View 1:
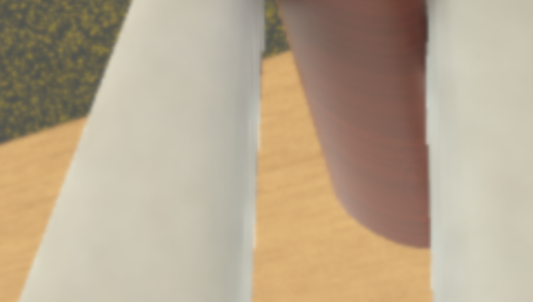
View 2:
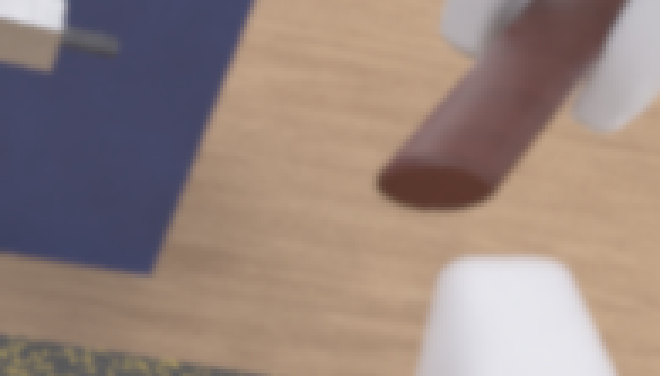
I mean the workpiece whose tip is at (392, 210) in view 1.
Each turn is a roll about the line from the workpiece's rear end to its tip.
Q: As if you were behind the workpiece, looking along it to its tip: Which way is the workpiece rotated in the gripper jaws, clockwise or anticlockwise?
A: clockwise
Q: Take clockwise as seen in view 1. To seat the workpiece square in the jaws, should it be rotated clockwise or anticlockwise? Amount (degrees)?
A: anticlockwise, 31°
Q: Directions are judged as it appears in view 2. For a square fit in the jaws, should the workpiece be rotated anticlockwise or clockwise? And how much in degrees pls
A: clockwise, 31°
